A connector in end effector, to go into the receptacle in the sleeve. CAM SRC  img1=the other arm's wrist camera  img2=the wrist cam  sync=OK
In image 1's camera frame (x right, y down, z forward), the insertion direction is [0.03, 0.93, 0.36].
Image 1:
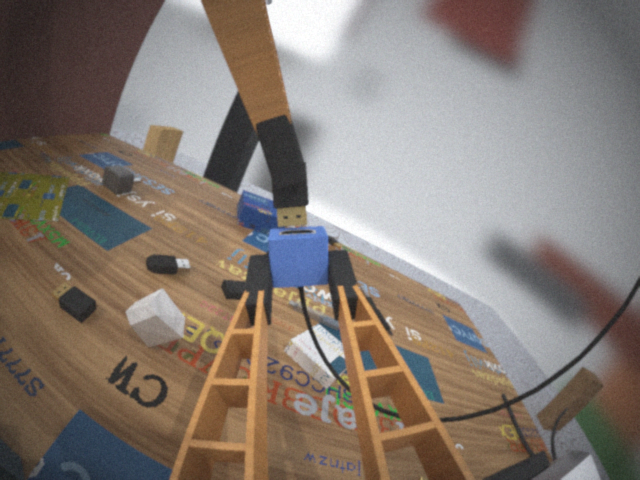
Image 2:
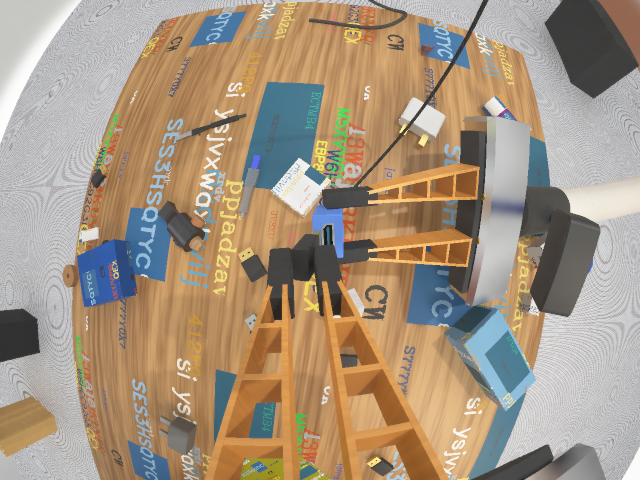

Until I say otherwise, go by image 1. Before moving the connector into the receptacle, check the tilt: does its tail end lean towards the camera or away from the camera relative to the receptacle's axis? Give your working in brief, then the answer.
If it were straight, the connector would be seen about 75° from end-on
It's seen about 86° from end-on
Its tail end leans 86 - 75 = 11° away from the camera, so its tip points towards the camera
Answer: away
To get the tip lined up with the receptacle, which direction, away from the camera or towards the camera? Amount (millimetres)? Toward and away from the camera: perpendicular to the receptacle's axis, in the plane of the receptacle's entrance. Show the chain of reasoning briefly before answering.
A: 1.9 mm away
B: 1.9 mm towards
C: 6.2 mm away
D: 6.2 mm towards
Image 1: tip at [293, 225], receptacle at [297, 231]
Image 2: tip at [317, 241], receptacle at [328, 237]
Let g be the gap along the axis, d the offset away from image 1's camera, and s the offset to the right in image 1
s ≈ -1.9 mm
In image 1 it looks 3.2 mm out along the axis: 0.96 g + 0.28 d = 3.2
In image 2 it looks -5.7 mm across the axis (right is positive): -0.98 d - 0.2 s = -5.7
Solving: g = 1.5 mm, d = 6.2 mm
Answer: D
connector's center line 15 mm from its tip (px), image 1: [290, 194]
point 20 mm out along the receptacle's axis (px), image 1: [295, 188]
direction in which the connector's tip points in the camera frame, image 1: [0.07, 0.98, 0.17]
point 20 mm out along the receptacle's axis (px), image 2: [325, 251]
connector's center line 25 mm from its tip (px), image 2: [303, 261]
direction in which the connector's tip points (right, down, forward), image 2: [0.27, -0.42, 0.87]
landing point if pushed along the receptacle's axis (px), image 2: [317, 240]
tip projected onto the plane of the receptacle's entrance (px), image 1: [293, 228]
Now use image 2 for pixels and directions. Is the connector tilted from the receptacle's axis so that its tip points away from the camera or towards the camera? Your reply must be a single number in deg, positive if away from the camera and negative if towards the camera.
-4
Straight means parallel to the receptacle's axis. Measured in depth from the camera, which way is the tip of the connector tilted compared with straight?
Toward the camera
